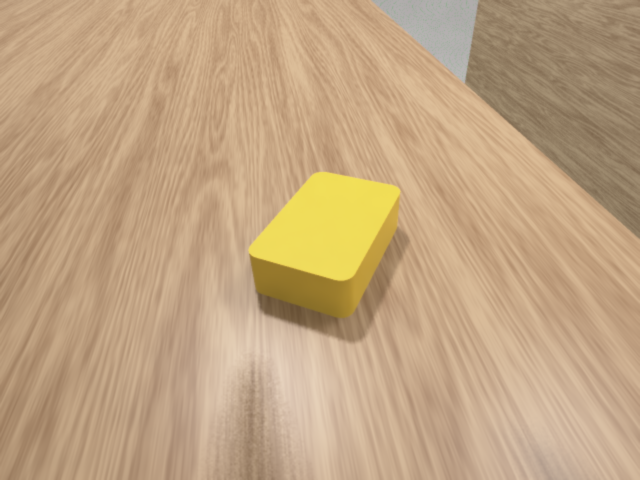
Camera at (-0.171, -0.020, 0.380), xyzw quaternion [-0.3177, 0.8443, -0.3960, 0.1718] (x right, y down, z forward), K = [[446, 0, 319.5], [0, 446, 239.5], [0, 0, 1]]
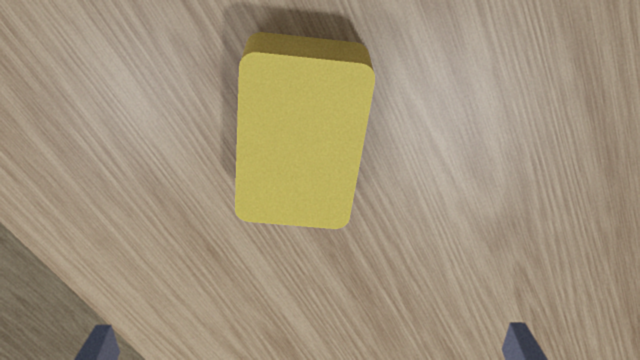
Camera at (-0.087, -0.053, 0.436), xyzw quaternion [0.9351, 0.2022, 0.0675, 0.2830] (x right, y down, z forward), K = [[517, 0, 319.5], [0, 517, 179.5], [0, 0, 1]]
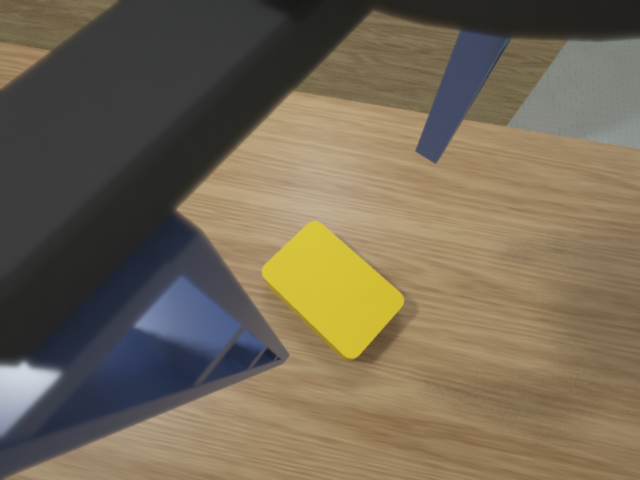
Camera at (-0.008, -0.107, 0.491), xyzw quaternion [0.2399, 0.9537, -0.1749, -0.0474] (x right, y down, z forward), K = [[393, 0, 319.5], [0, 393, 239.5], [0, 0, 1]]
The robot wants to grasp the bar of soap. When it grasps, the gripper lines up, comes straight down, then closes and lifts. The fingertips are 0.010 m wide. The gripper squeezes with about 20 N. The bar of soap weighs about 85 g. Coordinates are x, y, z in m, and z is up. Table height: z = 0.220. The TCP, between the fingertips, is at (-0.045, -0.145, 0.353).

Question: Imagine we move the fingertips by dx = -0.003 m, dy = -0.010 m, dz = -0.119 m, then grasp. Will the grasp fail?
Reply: No.
